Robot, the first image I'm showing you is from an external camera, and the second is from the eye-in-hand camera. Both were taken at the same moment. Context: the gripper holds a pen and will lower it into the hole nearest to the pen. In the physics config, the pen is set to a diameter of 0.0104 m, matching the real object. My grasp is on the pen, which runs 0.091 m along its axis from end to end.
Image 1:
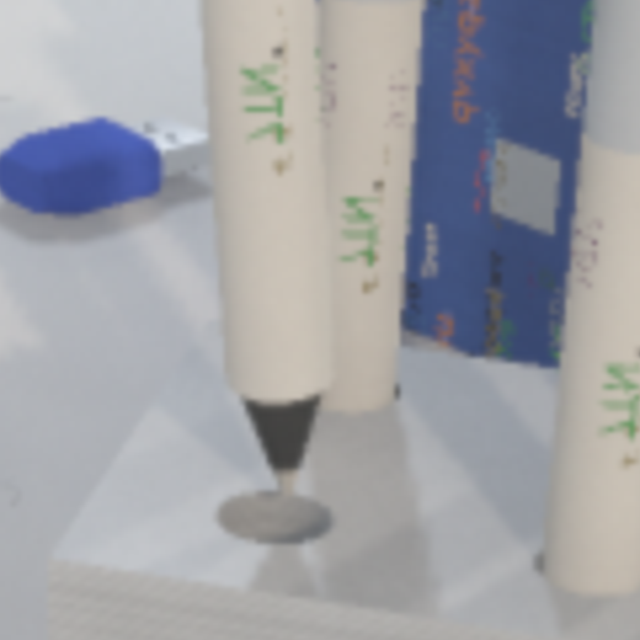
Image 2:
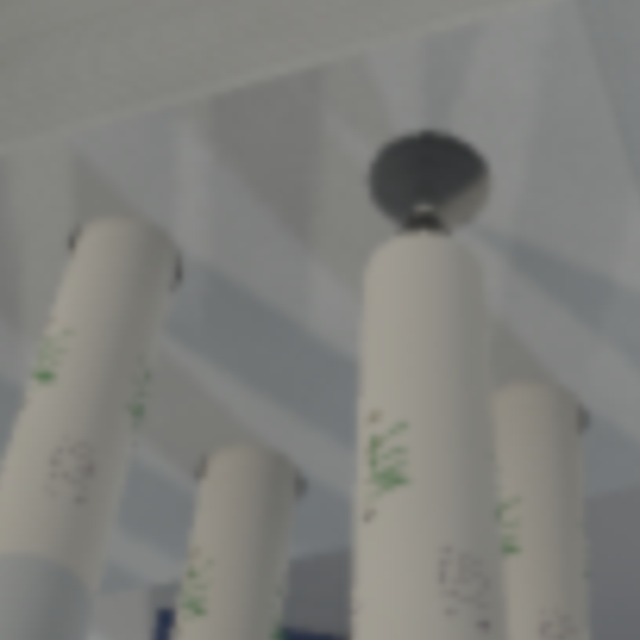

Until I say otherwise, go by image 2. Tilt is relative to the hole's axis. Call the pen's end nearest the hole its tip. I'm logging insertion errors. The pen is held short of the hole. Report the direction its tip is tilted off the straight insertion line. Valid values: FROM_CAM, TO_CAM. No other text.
FROM_CAM
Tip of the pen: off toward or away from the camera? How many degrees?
Away, 6°
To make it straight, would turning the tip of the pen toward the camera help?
Yes
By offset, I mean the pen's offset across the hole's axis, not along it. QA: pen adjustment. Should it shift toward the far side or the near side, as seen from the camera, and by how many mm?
Near side, 1 mm
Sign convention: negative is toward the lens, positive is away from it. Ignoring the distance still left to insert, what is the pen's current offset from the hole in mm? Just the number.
1
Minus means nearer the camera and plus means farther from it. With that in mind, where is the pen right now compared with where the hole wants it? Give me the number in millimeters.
+1 mm
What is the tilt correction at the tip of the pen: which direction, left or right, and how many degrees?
Right, 3°
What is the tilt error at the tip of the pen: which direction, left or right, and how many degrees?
Left, 3°
